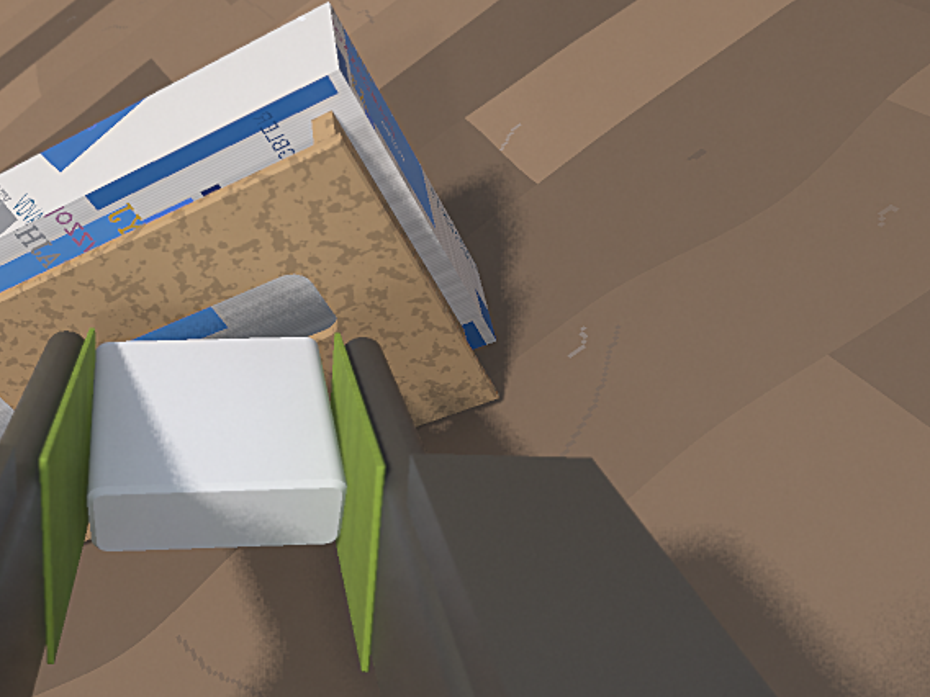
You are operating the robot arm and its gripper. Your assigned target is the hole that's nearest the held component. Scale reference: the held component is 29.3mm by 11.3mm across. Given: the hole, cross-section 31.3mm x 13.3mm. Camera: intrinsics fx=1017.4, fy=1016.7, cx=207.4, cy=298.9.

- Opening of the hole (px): x=224, y=340
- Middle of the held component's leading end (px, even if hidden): x=206, y=368
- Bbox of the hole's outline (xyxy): [106, 267, 345, 404]
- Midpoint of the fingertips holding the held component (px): x=213, y=411
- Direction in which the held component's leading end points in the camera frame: [-0.05, -0.62, 0.78]
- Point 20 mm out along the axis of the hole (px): x=223, y=452
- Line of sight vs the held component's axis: 43°
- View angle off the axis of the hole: 45°
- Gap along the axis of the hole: 0.008 m
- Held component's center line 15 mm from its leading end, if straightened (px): x=204, y=456
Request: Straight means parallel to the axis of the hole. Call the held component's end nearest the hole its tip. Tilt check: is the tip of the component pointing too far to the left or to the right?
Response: left
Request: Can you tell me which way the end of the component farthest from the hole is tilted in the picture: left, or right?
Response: Right
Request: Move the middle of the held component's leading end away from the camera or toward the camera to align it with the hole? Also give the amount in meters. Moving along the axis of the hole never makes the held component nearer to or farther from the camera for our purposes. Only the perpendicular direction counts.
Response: Away, 0.002 m
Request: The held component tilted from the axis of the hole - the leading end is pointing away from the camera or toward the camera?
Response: Away
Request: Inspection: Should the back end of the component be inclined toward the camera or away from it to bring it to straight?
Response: The back end should be inclined 4° away from the camera.
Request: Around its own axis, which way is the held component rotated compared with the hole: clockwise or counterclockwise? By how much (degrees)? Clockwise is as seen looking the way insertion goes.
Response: Clockwise, 32°
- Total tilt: 6°
